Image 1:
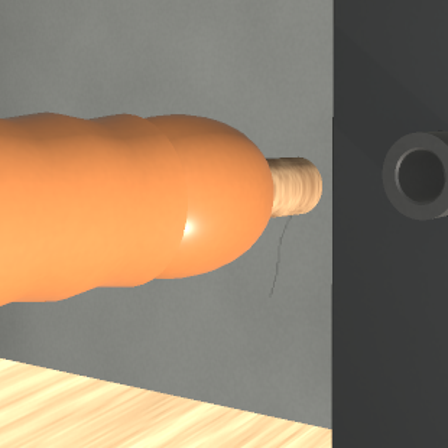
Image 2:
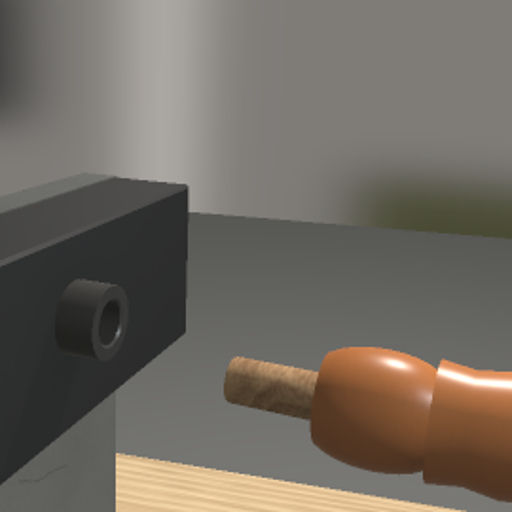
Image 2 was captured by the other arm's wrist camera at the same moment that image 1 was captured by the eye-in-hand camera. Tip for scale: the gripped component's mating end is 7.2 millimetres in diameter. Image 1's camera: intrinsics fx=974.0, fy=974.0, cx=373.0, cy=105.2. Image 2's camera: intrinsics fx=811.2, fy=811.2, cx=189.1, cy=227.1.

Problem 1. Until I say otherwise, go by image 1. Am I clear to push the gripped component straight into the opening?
Not yet. Move the gripped component 0.8 mm toward the bottom of the picture and 5.7 mm to the near side. Then guide it straight in.
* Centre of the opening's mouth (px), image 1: [419, 176]
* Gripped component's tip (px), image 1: [300, 185]
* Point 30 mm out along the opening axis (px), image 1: [295, 192]
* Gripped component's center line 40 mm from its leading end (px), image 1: [43, 206]
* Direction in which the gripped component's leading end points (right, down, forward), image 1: [0.52, 0.02, 0.85]
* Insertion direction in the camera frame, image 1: [0.52, 0.00, 0.85]
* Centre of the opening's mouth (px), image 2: [111, 323]
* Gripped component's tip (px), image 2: [231, 379]
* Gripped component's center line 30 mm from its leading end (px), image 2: [432, 420]
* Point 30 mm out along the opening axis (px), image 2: [290, 354]
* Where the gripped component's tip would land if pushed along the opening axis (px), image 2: [111, 356]
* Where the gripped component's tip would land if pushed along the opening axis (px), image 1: [385, 175]
